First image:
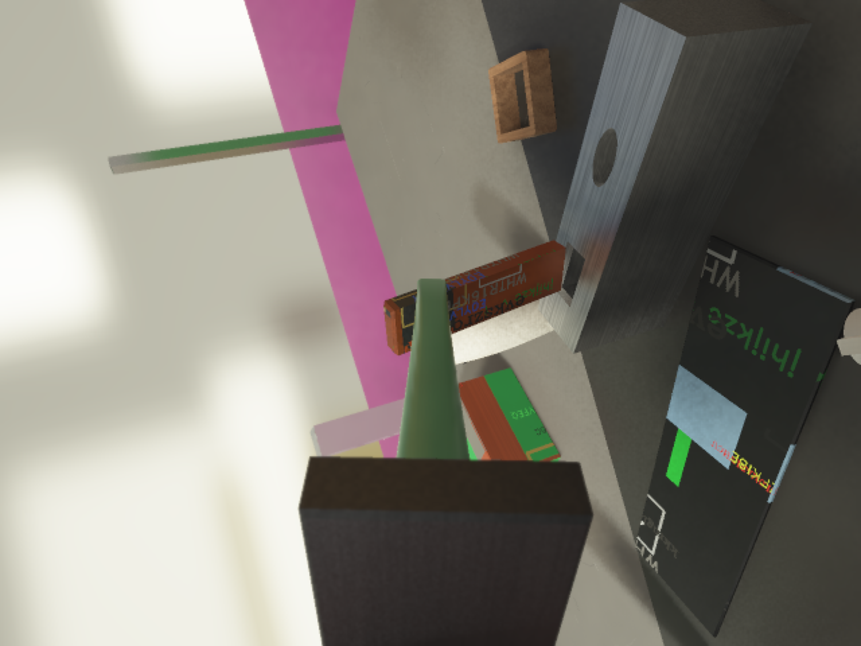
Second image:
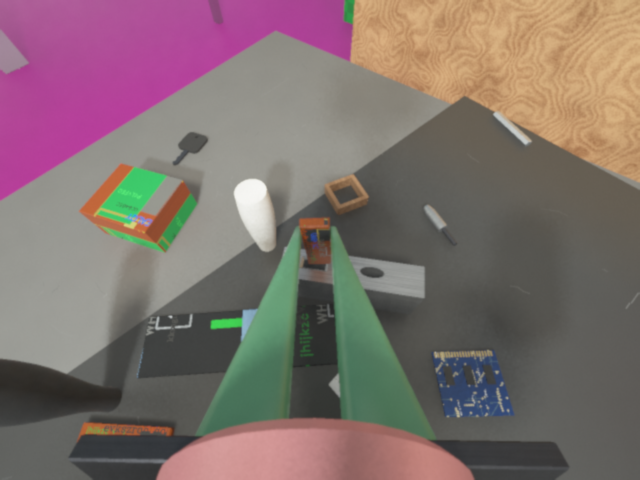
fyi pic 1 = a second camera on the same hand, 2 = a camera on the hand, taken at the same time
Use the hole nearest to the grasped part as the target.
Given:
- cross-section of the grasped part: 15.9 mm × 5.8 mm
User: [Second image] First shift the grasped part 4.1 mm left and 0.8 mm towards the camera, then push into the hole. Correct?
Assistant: No. Swing the grasped part's rear end 3° right and 7° away from the camera, pivoting on its leading end. Roll it 10° clockwise, as seen from its rear end. Then make that move, and push it straight in.
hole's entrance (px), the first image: (568, 274)
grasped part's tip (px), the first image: (559, 264)
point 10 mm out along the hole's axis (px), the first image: (542, 281)
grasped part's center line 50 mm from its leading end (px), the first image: (424, 316)
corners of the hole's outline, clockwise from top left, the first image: (569, 248), (580, 260), (568, 300), (557, 287)
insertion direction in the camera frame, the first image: [0.92, -0.24, 0.31]
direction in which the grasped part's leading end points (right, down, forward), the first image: [0.86, -0.34, 0.37]
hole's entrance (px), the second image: (314, 263)
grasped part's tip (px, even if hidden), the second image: (319, 260)
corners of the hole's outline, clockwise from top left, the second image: (303, 258), (326, 261), (325, 269), (302, 266)
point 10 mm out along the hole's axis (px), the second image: (314, 257)
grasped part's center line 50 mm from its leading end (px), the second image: (315, 231)
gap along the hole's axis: 3.5 mm
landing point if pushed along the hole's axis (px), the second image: (320, 262)
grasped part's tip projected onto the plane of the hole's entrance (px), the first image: (568, 262)
